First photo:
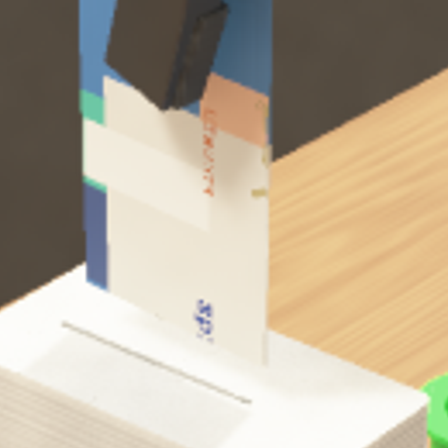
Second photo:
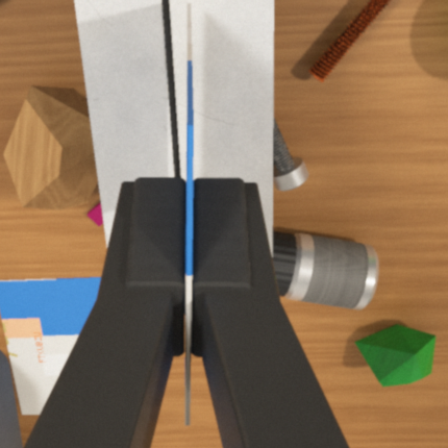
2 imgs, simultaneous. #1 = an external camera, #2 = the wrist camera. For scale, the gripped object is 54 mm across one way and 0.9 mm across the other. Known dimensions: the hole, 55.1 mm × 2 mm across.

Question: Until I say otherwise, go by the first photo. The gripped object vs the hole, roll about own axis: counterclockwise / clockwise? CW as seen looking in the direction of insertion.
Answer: clockwise
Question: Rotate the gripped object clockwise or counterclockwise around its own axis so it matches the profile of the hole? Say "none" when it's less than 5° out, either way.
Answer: none
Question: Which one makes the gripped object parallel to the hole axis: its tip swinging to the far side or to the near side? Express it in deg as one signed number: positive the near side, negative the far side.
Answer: 0
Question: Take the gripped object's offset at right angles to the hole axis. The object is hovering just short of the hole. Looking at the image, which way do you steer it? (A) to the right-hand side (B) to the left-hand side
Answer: B
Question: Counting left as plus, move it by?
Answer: 4.6 mm
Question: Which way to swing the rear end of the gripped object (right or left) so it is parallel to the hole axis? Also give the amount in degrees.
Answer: 1° left
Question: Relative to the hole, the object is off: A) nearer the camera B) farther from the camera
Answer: B
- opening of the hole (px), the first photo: (155, 361)
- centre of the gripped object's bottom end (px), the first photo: (174, 324)
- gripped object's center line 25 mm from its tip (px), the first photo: (174, 223)
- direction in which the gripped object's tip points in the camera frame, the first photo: [-0.03, 0.77, 0.64]
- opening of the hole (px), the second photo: (171, 94)
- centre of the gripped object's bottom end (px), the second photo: (188, 111)
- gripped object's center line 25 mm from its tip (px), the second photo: (188, 147)
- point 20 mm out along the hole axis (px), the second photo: (169, 118)
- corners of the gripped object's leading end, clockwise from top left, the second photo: (187, 9), (190, 9), (189, 200), (185, 200)
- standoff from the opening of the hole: 8.3 mm
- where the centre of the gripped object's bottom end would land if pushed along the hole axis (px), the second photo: (188, 102)
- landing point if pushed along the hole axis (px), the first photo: (175, 357)
